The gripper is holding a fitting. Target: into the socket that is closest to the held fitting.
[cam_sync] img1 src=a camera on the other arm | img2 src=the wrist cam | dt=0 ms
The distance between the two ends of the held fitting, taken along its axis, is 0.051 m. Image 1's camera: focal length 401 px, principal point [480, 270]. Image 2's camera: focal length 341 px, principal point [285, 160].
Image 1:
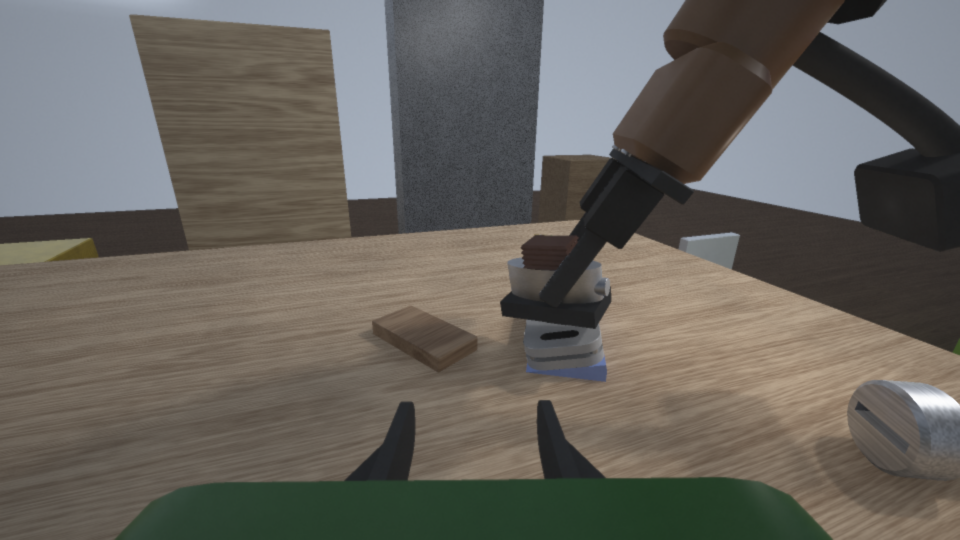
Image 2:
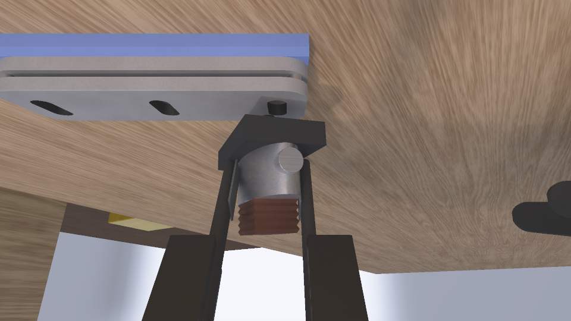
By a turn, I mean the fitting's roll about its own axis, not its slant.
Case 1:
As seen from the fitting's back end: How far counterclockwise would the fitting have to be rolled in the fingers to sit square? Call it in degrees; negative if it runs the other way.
+21
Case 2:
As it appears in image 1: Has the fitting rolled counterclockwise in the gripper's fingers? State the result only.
No
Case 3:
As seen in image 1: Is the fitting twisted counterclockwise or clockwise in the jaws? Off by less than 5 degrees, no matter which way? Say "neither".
Clockwise
